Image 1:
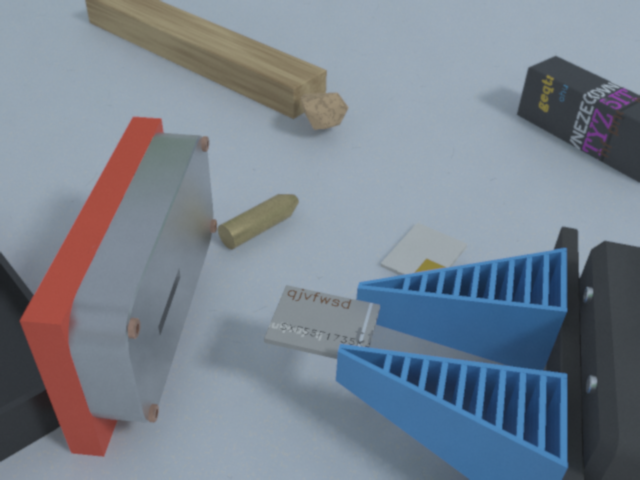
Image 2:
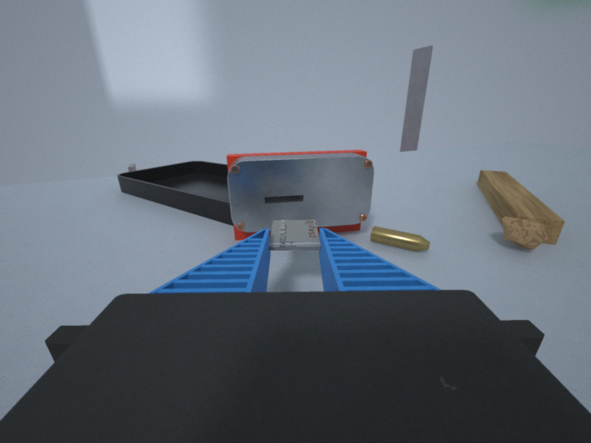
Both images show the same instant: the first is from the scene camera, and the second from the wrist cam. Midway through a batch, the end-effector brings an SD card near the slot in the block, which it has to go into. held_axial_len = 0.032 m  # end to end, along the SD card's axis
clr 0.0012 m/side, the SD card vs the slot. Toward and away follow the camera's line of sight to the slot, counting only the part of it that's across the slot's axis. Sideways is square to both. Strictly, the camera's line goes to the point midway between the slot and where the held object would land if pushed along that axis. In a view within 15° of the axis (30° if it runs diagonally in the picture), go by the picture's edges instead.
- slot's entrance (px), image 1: (169, 300)
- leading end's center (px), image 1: (275, 312)
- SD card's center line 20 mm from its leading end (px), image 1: (335, 326)
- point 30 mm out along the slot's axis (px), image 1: (262, 308)
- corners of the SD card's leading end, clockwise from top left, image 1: (286, 284), (285, 289), (263, 342), (263, 338)
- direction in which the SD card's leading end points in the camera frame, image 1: [-0.97, -0.19, 0.17]
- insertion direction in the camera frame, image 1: [-0.99, -0.08, 0.06]
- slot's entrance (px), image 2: (284, 199)
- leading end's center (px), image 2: (294, 221)
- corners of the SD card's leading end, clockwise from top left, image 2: (273, 220), (315, 219), (315, 222), (273, 223)
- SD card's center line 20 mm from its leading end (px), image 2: (294, 236)
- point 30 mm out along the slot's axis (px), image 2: (291, 214)
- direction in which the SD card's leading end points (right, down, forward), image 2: [-0.01, -0.39, 0.92]
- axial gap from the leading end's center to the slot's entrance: 33.8 mm
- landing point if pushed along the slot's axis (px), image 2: (286, 203)
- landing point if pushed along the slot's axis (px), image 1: (171, 303)

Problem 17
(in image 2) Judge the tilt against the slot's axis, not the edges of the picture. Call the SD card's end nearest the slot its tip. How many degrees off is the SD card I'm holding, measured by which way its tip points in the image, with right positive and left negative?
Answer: 9°

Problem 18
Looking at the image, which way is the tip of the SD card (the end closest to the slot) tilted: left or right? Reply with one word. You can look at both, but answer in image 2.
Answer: right

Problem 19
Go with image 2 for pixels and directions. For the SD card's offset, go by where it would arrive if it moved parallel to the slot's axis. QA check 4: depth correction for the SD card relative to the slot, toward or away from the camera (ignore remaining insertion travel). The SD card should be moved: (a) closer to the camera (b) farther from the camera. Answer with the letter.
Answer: a
